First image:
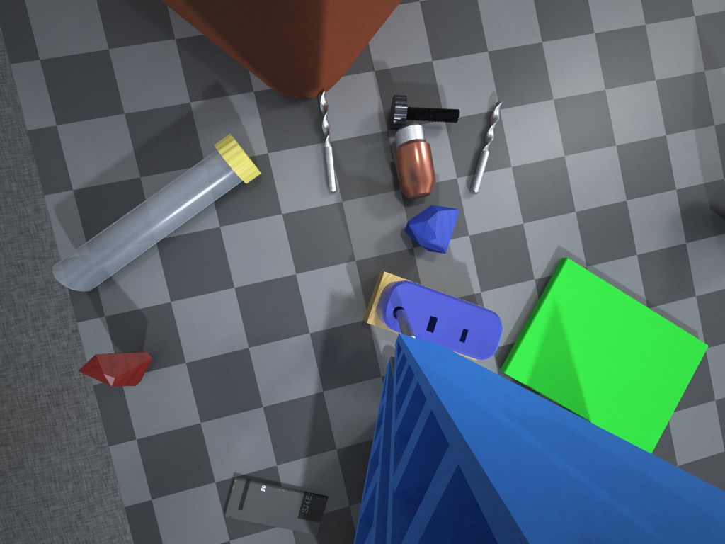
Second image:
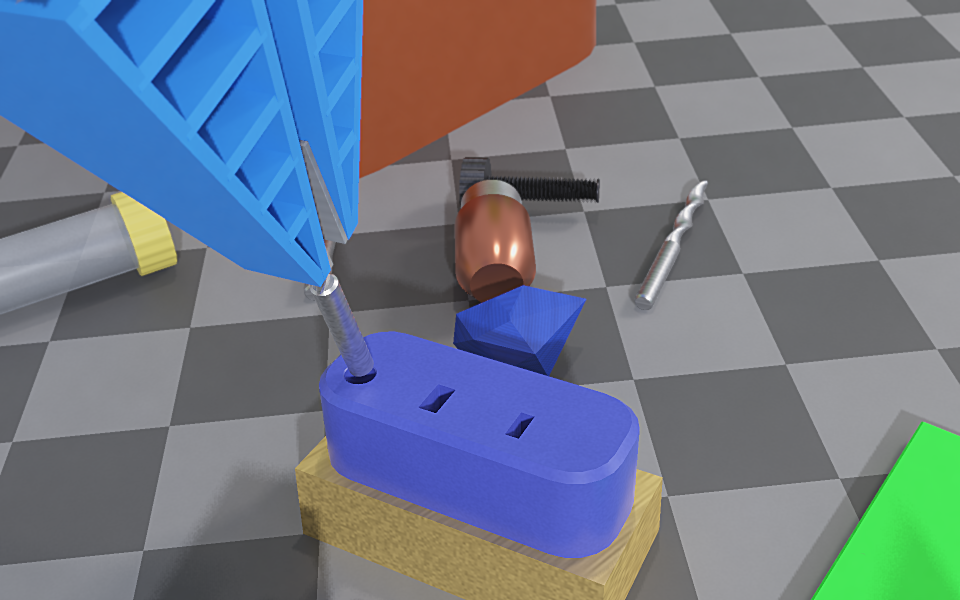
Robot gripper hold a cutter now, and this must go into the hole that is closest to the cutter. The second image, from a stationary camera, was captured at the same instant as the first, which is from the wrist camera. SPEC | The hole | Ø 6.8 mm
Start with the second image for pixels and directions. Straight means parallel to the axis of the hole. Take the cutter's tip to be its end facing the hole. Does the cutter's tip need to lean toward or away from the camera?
It needs to lean toward the camera.

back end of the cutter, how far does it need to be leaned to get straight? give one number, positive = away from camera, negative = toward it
+17°

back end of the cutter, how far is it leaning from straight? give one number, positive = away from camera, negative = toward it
-17°

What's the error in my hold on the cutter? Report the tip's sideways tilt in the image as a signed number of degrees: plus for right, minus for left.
11°
